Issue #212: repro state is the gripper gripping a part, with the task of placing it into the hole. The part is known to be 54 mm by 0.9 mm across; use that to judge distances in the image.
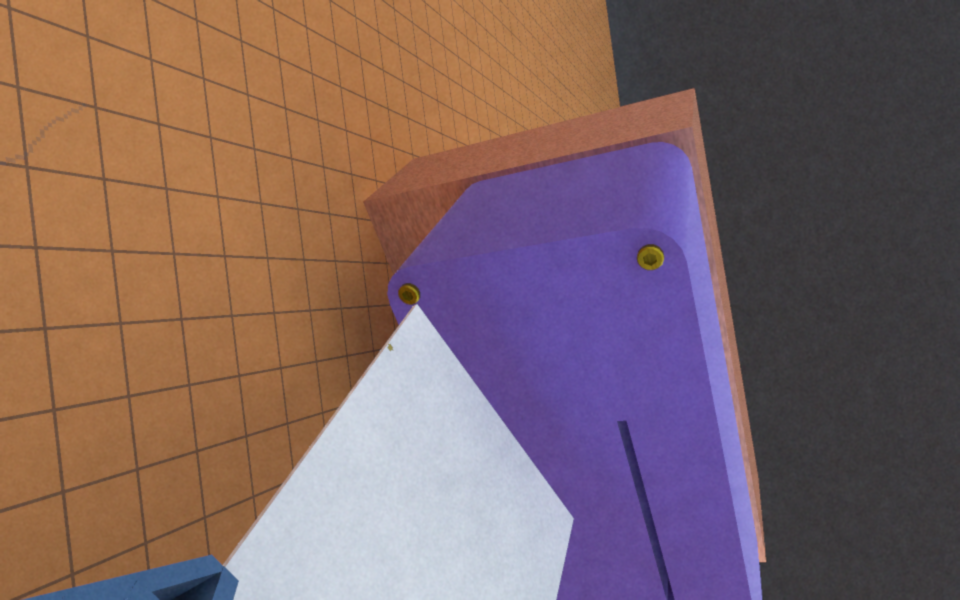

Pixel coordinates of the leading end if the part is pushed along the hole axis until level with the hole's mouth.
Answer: (514, 378)
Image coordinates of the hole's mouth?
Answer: (648, 519)
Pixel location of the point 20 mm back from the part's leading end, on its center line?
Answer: (465, 500)
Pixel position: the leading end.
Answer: (498, 418)
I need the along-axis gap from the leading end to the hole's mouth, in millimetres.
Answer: 12
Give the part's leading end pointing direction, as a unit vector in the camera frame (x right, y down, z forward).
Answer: [0.29, -0.50, 0.81]
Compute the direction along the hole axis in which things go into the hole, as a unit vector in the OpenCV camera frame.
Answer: [0.29, -0.50, 0.81]
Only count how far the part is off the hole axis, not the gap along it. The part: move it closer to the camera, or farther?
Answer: Farther
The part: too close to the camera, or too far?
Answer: Too close
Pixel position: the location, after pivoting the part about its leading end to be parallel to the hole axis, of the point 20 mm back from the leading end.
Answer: (465, 500)
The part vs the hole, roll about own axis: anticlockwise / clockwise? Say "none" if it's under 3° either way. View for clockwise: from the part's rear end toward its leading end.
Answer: anticlockwise
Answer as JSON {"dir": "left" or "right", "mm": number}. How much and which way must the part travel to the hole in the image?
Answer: {"dir": "right", "mm": 33}
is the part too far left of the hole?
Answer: yes
